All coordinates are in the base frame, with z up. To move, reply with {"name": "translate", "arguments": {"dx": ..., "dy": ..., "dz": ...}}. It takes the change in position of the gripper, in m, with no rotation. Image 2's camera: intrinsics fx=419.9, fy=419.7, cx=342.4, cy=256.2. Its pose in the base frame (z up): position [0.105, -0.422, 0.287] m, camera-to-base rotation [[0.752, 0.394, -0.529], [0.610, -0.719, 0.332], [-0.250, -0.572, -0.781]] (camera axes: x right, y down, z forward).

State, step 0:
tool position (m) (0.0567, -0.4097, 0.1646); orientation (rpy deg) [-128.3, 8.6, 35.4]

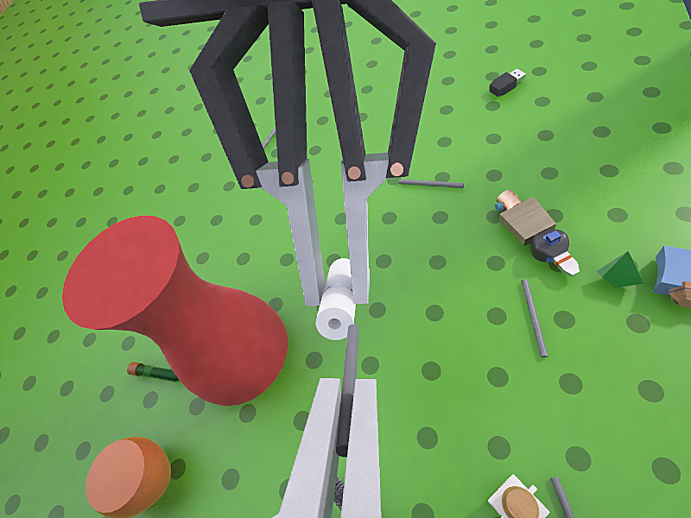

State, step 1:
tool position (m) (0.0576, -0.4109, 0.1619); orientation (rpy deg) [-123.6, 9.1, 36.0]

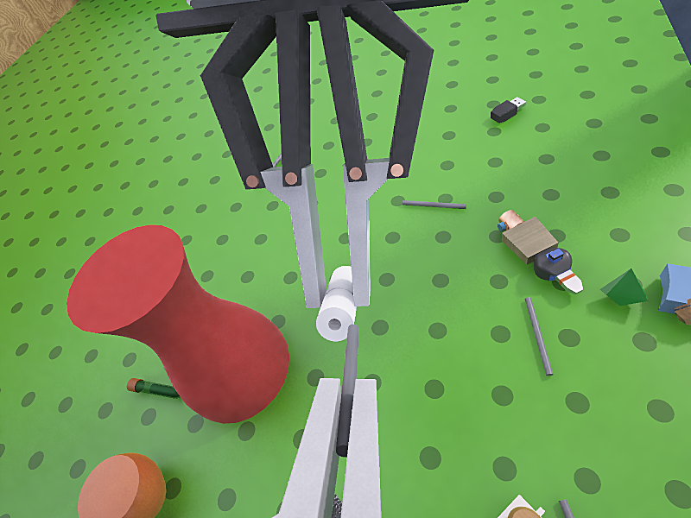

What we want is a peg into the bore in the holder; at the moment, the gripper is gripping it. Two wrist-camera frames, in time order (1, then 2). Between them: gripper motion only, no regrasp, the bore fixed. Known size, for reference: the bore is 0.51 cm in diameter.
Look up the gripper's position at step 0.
(0.0567, -0.4097, 0.1646)
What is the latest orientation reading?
[-123.6, 9.1, 36.0]
